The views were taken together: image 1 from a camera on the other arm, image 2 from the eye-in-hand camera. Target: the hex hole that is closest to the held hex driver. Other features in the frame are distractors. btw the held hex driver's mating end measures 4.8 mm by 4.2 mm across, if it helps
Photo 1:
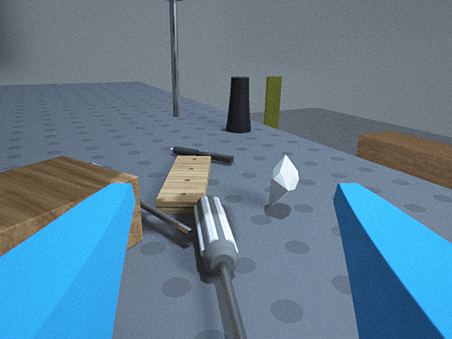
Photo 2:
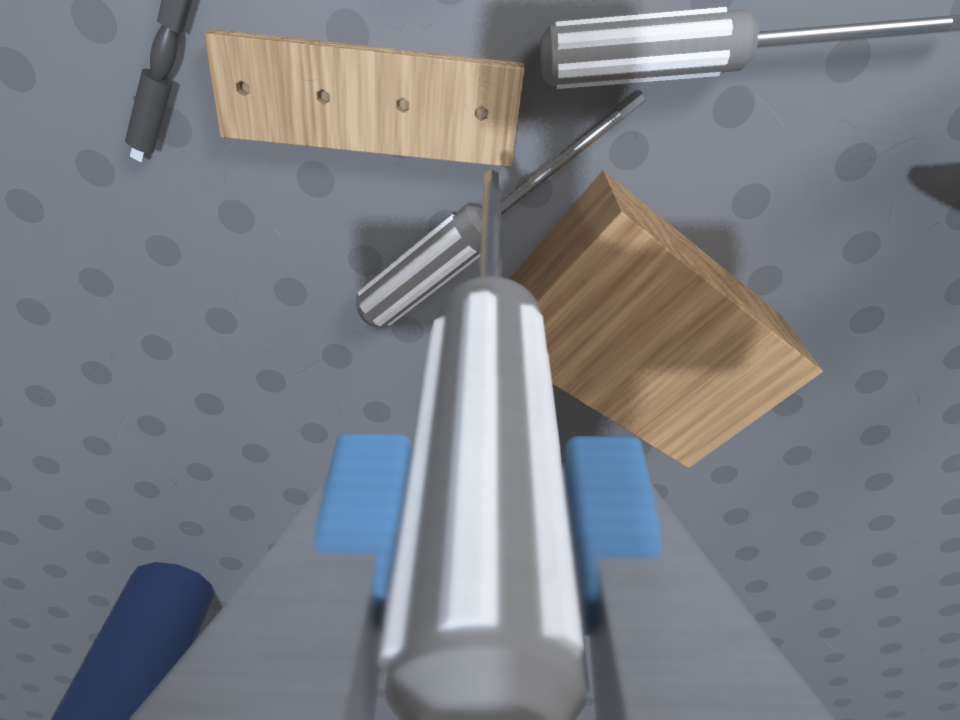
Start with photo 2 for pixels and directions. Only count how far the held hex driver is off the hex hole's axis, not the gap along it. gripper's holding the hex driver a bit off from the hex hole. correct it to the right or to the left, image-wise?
to the left
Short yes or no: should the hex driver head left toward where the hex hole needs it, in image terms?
Yes
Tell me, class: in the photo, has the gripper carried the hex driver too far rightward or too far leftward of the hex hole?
It has carried it too far rightward.
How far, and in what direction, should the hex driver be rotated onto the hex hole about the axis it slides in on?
9 degrees clockwise
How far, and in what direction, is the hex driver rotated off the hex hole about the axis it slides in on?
9 degrees counterclockwise
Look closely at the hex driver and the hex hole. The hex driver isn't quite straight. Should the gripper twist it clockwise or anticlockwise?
clockwise
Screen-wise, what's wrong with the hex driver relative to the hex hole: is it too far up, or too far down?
It's too far down on the screen.
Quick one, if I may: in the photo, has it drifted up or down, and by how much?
Down, 2 mm
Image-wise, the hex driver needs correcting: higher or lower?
Higher
